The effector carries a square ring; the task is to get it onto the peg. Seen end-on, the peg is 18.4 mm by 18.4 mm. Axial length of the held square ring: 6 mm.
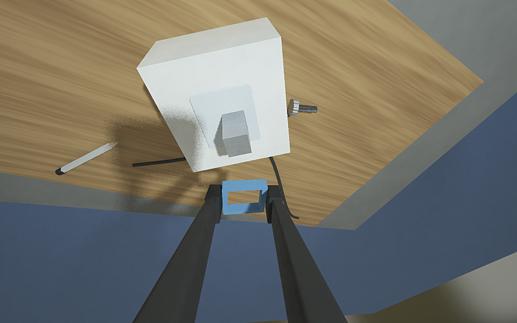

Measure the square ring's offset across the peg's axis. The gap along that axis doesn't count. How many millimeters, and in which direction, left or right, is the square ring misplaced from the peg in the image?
1.2 mm, right

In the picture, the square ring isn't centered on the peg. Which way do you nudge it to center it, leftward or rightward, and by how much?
Leftward, 1.2 mm

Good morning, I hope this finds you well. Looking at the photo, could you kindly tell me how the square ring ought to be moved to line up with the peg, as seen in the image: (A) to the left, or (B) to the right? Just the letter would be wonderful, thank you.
A

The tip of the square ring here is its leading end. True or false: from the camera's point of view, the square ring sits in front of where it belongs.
False

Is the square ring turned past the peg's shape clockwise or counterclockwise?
clockwise
